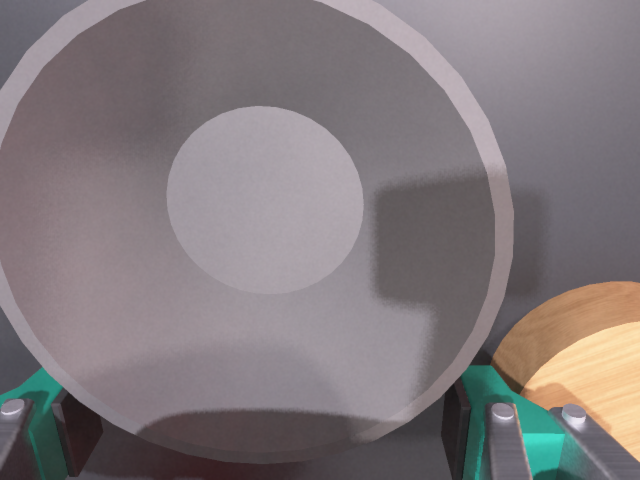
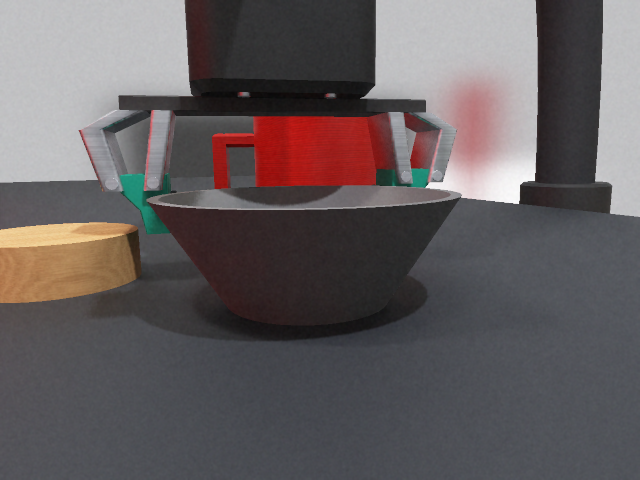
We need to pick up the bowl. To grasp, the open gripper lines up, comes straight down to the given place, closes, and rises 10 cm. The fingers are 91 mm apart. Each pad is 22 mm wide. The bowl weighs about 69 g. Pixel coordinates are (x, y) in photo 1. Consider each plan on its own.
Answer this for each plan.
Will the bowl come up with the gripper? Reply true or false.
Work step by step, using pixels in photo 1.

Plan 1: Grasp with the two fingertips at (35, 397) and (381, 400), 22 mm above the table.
Way in: a finger hits the bowl at (389, 428).
Answer: false

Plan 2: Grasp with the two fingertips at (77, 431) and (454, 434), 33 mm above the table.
Way in: clear.
The fingers overlap it by 5 mm from their tips.
They meet a corner or a slope.
That's too steep for friction to hold.
Answer: false
